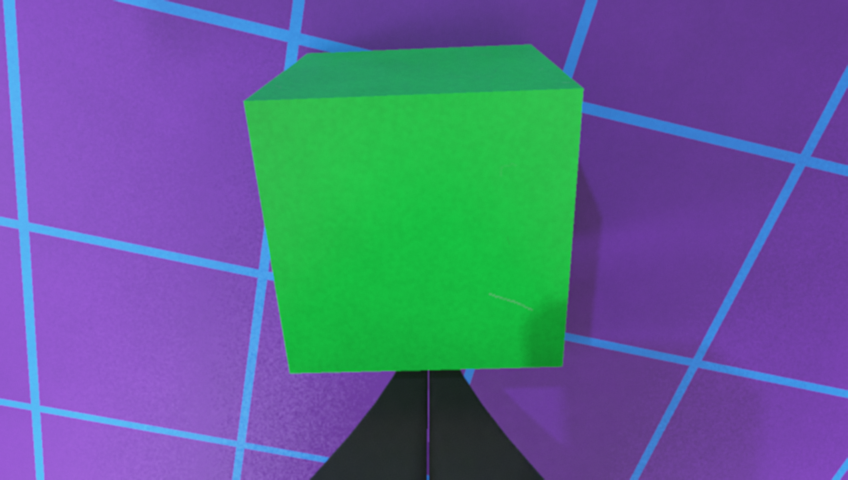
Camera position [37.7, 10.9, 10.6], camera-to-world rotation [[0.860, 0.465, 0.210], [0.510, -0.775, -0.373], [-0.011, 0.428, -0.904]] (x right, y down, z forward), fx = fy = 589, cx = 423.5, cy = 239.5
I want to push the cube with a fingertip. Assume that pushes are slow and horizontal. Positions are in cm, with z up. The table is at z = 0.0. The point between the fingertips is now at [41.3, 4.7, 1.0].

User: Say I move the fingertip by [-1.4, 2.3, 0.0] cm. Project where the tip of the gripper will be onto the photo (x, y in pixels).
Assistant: [427, 237]

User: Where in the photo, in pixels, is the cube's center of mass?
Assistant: [421, 193]

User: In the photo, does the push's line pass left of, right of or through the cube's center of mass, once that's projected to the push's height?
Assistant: Through it

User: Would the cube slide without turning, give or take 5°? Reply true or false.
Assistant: true

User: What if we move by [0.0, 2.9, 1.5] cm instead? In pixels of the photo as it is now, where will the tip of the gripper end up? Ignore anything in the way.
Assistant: [523, 286]

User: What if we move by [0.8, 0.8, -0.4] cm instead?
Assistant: [482, 335]

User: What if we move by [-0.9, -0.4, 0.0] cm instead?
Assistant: [380, 354]

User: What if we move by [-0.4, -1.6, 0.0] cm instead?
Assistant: [374, 404]

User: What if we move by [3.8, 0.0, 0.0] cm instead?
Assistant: [583, 435]
